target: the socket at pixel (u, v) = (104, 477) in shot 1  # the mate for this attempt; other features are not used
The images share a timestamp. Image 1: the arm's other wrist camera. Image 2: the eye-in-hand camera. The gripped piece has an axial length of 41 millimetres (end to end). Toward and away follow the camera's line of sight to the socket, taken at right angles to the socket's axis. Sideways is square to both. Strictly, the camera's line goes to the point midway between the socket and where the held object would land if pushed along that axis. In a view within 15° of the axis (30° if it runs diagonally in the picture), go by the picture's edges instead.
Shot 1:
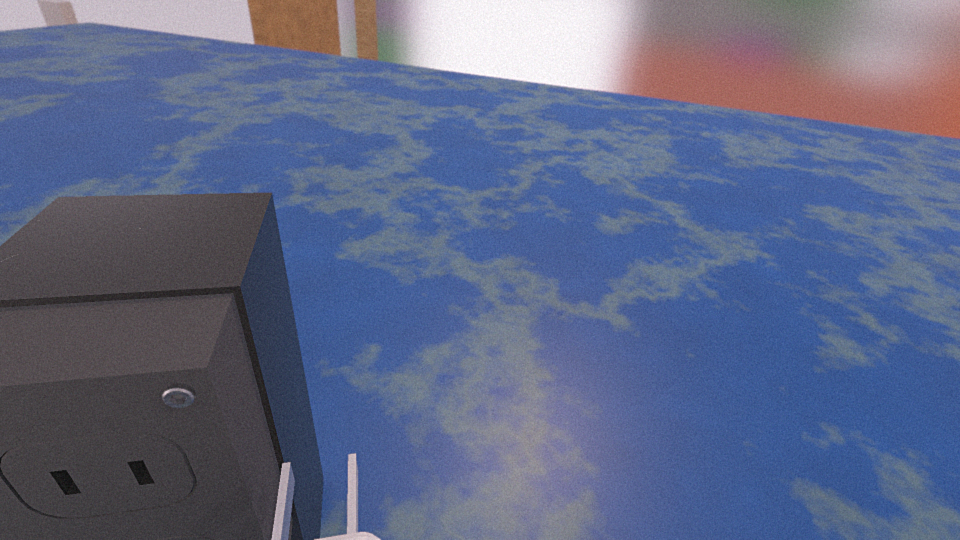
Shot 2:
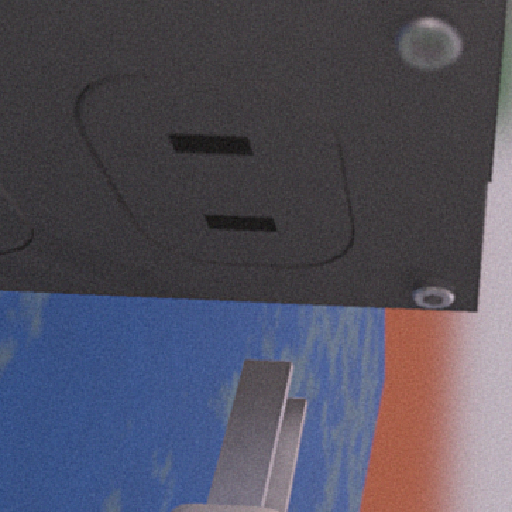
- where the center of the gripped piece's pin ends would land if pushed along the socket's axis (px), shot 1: (322, 453)
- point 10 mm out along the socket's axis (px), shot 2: (196, 274)
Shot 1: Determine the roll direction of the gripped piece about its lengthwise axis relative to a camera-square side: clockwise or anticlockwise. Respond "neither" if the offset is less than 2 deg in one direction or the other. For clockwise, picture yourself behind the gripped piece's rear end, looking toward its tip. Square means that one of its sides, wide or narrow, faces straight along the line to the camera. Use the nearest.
anticlockwise
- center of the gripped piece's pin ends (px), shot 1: (321, 466)
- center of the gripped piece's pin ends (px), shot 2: (278, 380)
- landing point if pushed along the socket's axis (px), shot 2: (283, 358)
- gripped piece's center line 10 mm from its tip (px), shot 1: (318, 512)
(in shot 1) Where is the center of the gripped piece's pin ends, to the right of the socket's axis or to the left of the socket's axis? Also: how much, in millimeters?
right, 38.0 mm
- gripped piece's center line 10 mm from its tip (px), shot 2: (261, 455)
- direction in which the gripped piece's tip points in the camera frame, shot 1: [-0.21, -0.55, 0.81]
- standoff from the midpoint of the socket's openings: 3.1 mm
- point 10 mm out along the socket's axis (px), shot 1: (79, 529)
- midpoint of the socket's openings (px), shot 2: (227, 186)
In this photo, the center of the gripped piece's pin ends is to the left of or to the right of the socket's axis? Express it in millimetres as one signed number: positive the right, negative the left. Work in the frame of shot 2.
11.4
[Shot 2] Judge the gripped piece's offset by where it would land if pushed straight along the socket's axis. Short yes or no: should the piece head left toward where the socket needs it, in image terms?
Yes
